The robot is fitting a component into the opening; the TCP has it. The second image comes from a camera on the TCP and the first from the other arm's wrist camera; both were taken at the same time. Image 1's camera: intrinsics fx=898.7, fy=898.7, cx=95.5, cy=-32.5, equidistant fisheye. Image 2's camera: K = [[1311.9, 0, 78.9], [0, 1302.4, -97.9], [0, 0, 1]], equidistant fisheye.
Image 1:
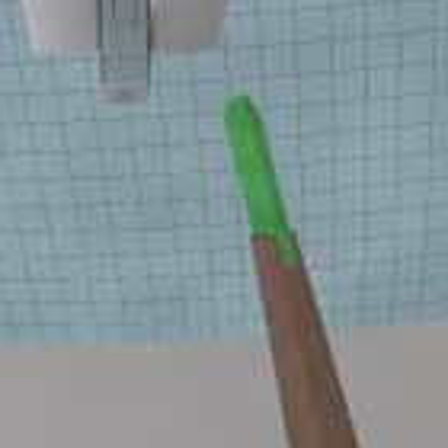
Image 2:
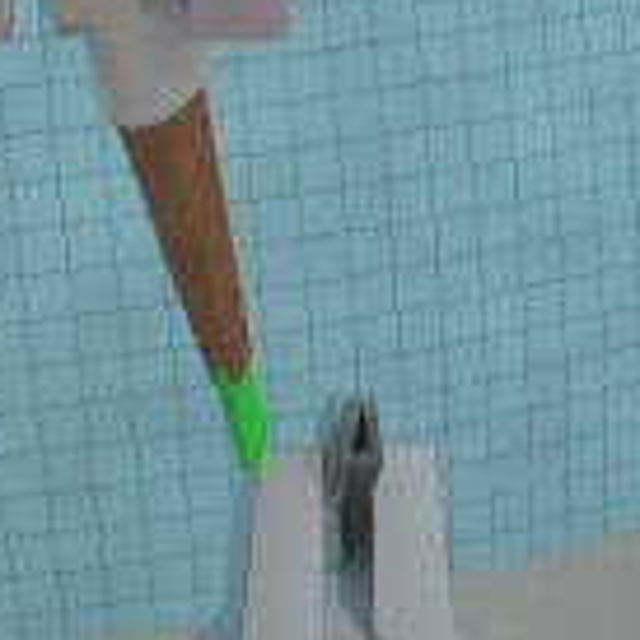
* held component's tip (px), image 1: [236, 97]
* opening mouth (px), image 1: [125, 96]
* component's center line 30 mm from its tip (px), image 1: [306, 377]
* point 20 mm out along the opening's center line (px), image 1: [127, 291]
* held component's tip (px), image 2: [256, 460]
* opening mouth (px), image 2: [356, 426]
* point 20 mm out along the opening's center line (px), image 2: [388, 314]
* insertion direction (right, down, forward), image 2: [0.01, 0.81, 0.58]
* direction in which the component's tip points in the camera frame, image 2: [0.25, 0.89, 0.38]
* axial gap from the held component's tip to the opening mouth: 1.2 mm
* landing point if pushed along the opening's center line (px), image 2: [255, 466]
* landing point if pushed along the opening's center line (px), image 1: [235, 85]

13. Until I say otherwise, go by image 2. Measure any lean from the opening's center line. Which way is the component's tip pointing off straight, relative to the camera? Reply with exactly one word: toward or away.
toward

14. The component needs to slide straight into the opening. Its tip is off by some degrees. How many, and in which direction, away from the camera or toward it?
7 degrees, toward the camera.

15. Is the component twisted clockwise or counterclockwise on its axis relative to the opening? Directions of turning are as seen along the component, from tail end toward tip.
clockwise

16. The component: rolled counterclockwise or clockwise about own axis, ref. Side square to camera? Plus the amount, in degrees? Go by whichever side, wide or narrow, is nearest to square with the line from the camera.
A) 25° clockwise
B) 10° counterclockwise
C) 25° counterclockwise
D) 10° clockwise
A

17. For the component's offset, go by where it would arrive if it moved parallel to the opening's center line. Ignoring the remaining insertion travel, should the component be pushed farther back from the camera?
Yes.

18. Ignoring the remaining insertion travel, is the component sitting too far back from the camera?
No.

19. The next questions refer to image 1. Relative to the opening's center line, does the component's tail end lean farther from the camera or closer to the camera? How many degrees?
farther, 13°

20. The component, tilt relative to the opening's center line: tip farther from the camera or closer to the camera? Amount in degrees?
closer, 13°
